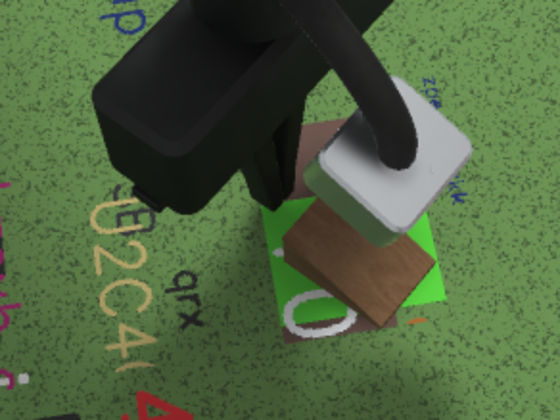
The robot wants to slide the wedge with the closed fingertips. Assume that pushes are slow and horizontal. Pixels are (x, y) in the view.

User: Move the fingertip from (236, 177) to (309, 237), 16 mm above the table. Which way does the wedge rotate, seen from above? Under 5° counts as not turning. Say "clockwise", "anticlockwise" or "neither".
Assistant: anticlockwise

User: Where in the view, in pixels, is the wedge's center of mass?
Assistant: (347, 245)

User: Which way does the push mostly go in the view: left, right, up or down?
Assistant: right
